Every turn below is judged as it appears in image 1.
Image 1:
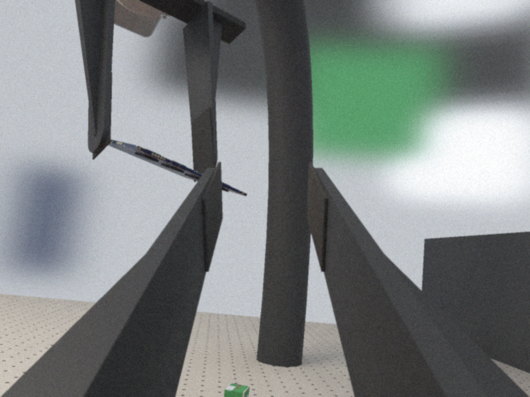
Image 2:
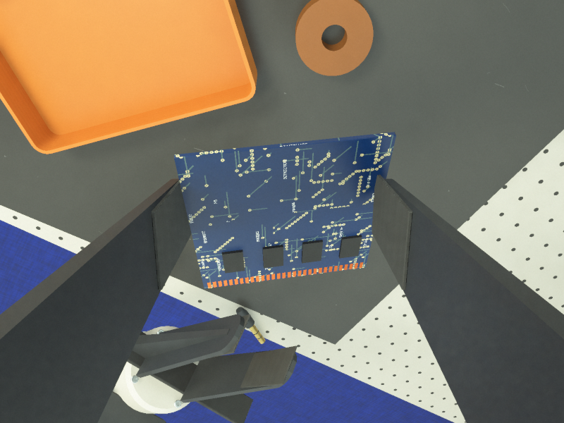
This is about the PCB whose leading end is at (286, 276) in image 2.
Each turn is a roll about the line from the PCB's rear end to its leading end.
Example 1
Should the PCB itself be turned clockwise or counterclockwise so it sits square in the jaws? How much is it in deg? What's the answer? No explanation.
counterclockwise, 9 deg
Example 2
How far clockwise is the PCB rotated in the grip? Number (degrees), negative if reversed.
+9
